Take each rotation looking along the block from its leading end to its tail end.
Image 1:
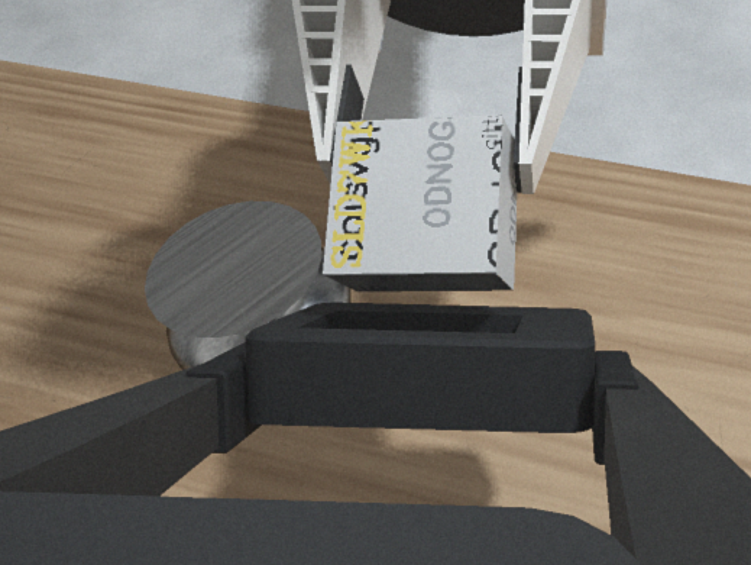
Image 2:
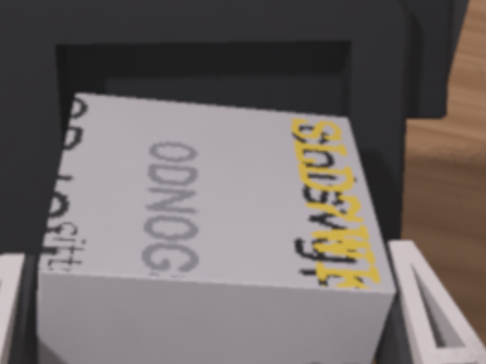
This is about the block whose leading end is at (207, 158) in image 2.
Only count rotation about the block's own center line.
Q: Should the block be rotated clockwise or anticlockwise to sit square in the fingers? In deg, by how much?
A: 7.7 degrees clockwise

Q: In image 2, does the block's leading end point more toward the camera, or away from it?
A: Away

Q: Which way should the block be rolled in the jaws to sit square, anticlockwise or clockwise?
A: Clockwise
